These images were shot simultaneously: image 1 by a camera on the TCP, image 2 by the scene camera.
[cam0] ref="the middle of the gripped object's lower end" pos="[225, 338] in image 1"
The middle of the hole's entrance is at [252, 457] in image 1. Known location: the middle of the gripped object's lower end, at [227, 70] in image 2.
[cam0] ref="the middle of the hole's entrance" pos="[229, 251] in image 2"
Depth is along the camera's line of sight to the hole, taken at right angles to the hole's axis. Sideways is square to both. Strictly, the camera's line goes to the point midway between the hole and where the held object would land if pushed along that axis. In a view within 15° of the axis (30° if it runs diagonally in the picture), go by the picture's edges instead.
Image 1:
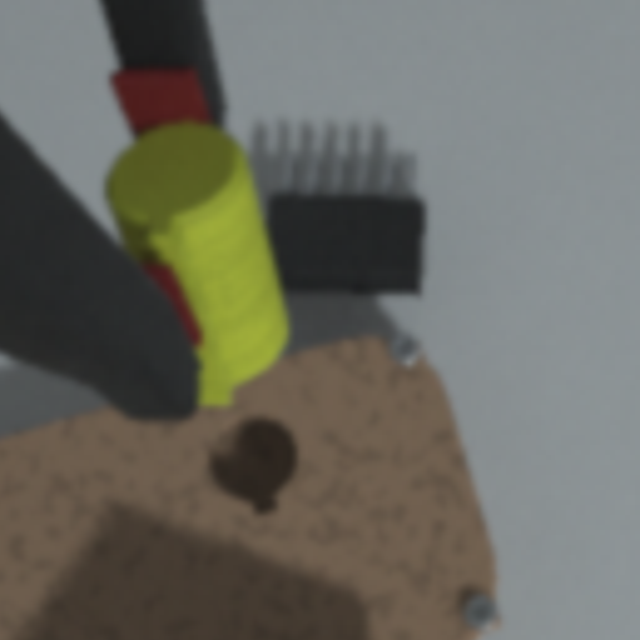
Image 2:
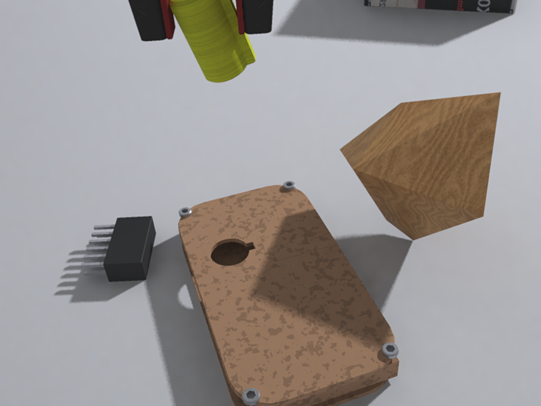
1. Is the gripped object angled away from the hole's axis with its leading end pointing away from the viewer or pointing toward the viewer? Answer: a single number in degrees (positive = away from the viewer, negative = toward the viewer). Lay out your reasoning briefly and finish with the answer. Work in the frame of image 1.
Leading end at [225, 338]
30 mm back along its center line: [176, 178]
If it were straight, that would be at [184, 241]
The difference has a component of 66.2 px away from the viewer
At about 7.81 px/mm, that's 66.2 / 7.81 = 8.5 mm
Its upper end leans asin(8.5 / 30) = 16° that way, so its leading end points toward the viewer
Answer: -16

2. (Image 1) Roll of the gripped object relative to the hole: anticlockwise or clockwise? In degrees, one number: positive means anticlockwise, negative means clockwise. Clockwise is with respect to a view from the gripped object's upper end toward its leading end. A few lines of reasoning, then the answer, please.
Across its leading end, its midline runs from [172, 339] to [280, 337]
Matched to the hole, that would run from [172, 353] to [279, 323]
So it's rolled about 17° clockwise
Answer: -17

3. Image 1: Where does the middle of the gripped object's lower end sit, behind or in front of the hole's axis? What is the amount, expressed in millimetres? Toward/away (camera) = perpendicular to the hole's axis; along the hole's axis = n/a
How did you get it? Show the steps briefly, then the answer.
Image 1: leading end at [225, 338], hole at [252, 457]
Image 2: leading end at [227, 70], hole at [229, 251]
Let g be the gap along the axis, d the offset away from image 1's camera, and s the offset to the right in image 1
s ≈ 3.8 mm
In image 1 it looks 15.4 mm out along the axis: 0.31 g + 0.95 d - 0.02 s = 15.4
In image 2 it looks 64.4 mm out along the axis: 0.73 g - 0.24 d + 0.64 s = 64.4
Solving: g = 81.5 mm, d = -10.3 mm
Answer: 10.3 mm in front

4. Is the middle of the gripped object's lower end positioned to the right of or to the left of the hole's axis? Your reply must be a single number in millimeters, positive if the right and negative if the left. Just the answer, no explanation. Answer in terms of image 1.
+3.8

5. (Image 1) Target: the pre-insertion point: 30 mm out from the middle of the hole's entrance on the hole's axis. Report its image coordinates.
[228, 407]

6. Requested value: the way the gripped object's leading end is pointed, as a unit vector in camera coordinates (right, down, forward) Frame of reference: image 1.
[0.06, 0.49, 0.87]

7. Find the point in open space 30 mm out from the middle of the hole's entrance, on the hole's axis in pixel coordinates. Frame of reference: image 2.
[222, 198]

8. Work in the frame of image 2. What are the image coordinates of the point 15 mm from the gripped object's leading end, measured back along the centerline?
[210, 34]

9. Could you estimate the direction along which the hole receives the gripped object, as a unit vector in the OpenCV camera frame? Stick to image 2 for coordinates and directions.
[0.06, 0.77, 0.63]

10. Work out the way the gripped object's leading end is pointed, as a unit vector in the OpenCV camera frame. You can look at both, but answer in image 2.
[0.34, 0.68, 0.65]

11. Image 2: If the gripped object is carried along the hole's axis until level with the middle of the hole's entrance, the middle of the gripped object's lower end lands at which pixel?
[246, 238]

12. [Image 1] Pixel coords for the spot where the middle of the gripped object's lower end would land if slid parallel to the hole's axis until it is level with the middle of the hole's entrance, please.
[293, 497]
